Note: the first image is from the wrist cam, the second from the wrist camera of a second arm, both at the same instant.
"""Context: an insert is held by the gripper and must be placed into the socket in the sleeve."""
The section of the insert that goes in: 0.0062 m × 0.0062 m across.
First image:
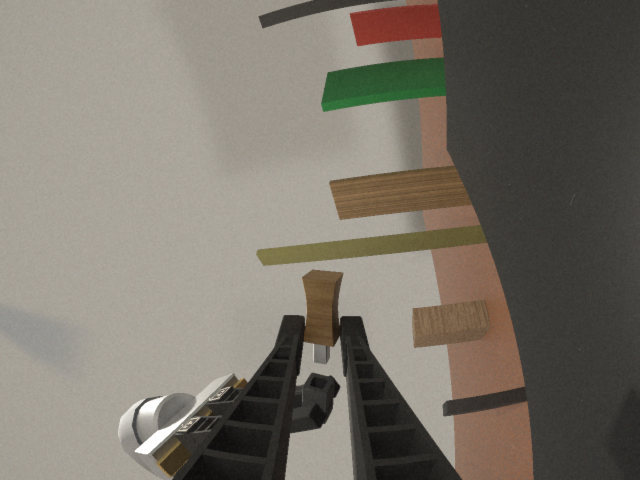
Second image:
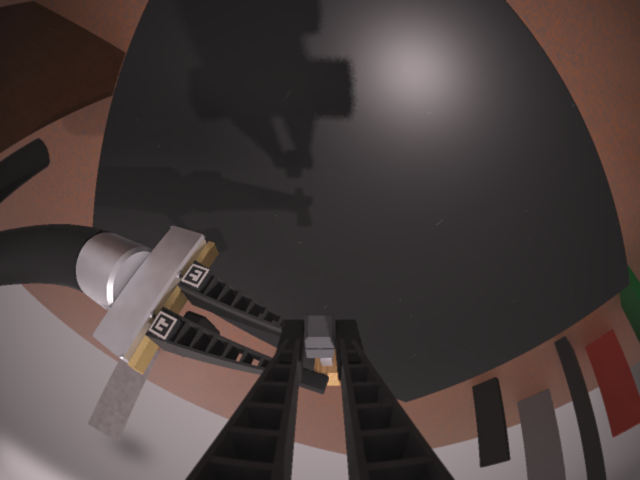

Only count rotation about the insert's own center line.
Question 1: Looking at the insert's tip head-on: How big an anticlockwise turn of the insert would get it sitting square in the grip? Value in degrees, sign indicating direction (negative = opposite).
-16.6

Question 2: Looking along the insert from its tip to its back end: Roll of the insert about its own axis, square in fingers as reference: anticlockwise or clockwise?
anticlockwise
